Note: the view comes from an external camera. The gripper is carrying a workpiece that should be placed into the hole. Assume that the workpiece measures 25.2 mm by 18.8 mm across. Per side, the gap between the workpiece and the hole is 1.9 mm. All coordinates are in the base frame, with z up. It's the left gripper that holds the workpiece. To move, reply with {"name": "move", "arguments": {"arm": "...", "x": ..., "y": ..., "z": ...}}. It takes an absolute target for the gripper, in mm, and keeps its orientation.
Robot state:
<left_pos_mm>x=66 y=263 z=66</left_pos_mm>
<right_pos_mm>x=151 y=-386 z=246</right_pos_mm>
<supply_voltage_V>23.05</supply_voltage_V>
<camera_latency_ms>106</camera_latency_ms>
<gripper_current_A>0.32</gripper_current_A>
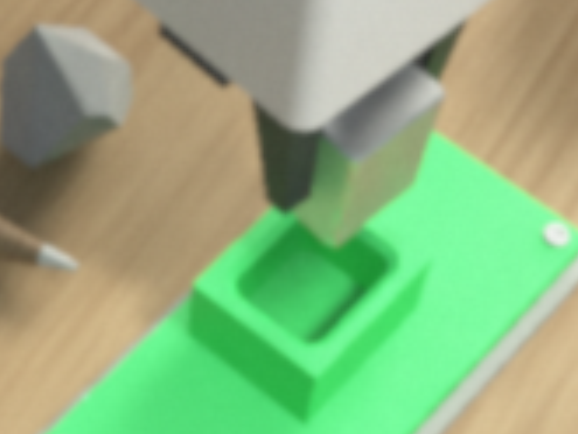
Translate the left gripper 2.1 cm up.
{"name": "move", "arguments": {"arm": "left", "x": 66, "y": 263, "z": 87}}
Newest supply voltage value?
23.05 V
